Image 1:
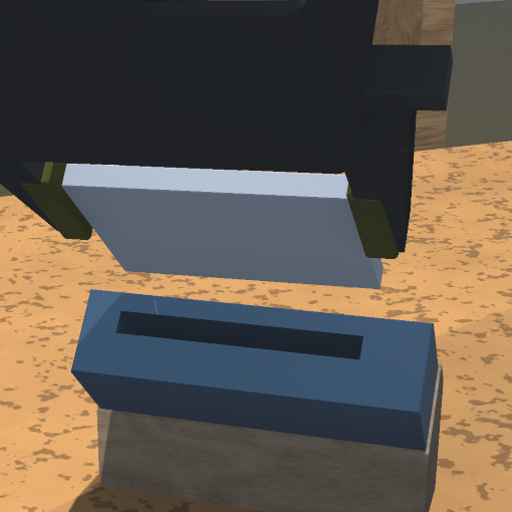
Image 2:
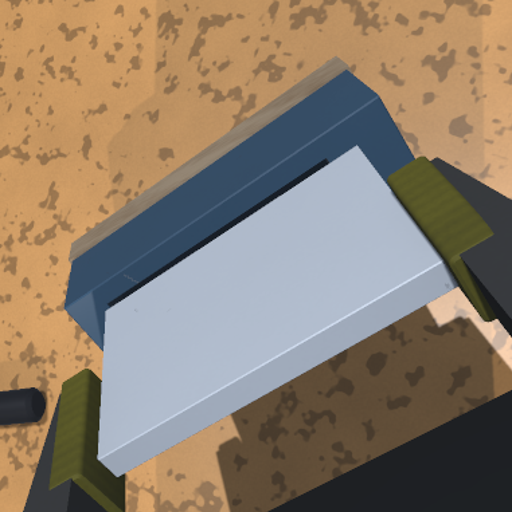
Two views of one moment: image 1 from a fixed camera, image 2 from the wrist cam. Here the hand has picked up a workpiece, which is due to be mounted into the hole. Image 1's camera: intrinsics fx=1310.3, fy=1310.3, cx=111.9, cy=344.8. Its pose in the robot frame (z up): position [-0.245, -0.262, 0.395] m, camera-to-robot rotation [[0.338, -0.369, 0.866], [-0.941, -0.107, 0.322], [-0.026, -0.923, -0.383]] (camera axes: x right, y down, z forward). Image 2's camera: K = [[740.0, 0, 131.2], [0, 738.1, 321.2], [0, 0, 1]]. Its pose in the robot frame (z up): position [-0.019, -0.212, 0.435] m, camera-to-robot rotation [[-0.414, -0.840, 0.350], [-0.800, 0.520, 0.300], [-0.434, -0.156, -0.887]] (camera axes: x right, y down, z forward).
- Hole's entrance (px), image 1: [236, 334]
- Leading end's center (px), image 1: [250, 269]
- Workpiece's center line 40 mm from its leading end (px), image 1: [211, 195]
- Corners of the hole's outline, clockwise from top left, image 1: [121, 310], [363, 336], [359, 359], [115, 332]
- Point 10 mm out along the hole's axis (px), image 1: [229, 318]
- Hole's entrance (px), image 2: [218, 244]
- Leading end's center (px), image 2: [230, 242]
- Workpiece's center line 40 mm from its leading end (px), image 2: [257, 354]
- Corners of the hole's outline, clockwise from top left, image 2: [106, 303], [326, 157], [339, 179], [122, 321]
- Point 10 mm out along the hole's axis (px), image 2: [222, 262]
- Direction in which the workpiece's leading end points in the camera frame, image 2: [0.00, -0.54, 0.84]
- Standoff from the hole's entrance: 21.8 mm
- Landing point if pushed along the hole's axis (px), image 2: [219, 205]
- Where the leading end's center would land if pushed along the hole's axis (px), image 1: [264, 307]
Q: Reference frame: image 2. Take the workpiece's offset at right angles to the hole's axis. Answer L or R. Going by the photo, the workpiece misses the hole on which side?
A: R
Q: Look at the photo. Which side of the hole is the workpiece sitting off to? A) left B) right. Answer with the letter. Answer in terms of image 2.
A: B
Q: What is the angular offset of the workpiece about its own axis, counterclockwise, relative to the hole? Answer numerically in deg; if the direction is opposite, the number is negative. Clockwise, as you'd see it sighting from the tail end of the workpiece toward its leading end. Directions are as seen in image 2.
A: 1
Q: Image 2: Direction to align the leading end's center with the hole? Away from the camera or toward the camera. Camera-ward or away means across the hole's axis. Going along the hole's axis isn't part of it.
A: Away
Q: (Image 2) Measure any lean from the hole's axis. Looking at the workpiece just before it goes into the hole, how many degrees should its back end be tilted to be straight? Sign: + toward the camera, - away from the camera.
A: +3°
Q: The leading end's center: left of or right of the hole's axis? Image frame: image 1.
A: Right
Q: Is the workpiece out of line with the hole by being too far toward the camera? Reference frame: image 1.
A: No
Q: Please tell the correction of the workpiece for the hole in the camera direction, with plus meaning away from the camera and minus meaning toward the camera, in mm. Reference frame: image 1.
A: -3.9 mm
